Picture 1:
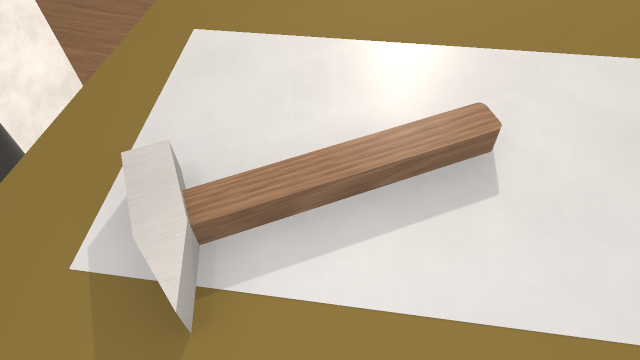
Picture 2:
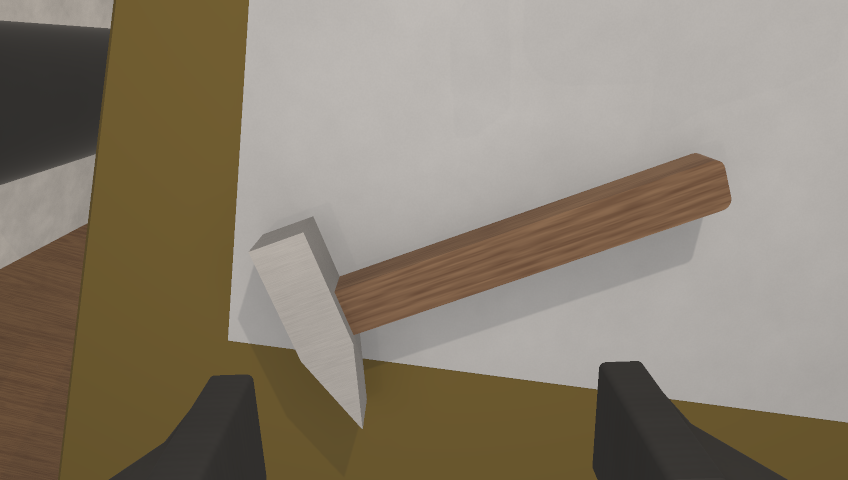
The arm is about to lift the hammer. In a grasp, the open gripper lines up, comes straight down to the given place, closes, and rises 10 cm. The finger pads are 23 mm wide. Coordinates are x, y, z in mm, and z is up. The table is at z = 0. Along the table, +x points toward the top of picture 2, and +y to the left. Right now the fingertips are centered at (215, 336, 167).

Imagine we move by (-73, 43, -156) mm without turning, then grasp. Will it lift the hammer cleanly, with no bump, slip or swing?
Yes.
